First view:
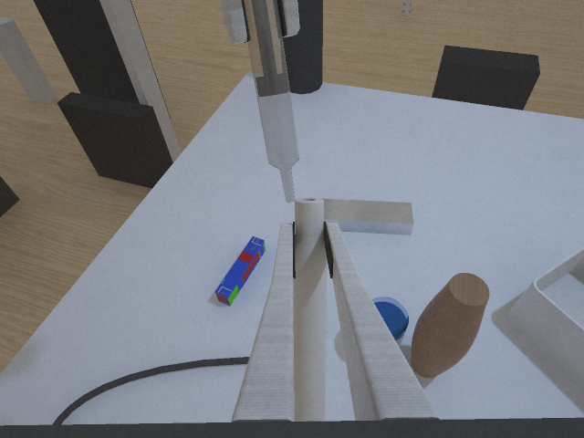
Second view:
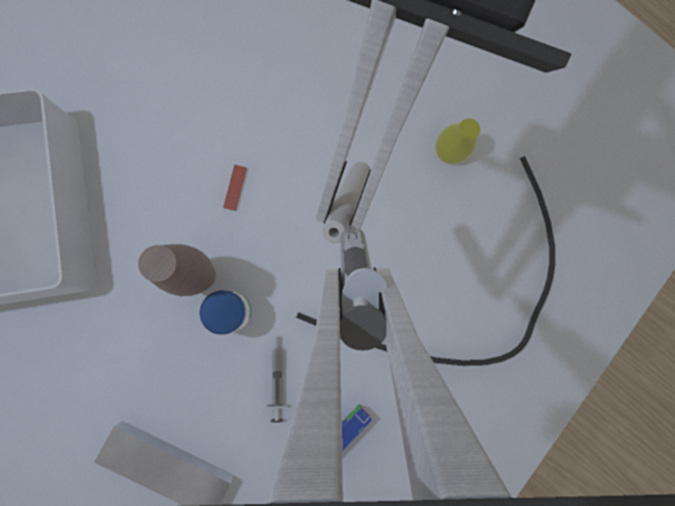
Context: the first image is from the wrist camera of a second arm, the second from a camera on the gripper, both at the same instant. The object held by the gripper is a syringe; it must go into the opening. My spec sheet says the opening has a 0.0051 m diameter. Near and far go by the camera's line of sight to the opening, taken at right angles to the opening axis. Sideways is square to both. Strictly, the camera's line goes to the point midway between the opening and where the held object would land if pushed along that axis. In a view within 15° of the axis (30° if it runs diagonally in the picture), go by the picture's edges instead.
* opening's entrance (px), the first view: x=309, y=199
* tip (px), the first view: x=290, y=200
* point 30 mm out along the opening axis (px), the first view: x=309, y=118
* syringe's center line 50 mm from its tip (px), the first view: x=267, y=54
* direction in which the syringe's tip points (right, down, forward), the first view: [0.14, 0.92, 0.37]
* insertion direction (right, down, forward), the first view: [0.01, 0.98, 0.22]
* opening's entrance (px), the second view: x=333, y=232
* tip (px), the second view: x=351, y=228
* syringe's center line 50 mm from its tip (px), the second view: x=356, y=272
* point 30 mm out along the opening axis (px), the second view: x=320, y=262
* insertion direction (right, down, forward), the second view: [0.16, -0.45, 0.88]
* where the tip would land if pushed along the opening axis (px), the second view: x=351, y=228
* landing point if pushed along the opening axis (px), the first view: x=290, y=202

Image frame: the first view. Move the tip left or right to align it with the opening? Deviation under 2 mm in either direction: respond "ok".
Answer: right

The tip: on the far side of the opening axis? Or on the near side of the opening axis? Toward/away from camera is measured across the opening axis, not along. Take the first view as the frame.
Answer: near side

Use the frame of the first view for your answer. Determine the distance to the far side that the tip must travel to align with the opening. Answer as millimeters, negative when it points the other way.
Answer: +5.4

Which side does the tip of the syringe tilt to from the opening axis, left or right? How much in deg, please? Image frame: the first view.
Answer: right, 8 degrees

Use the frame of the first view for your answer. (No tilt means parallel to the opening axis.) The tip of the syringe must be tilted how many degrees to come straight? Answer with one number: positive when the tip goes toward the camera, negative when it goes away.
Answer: +9°

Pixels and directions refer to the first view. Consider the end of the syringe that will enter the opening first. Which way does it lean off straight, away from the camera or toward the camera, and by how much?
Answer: Away from the camera, 9°
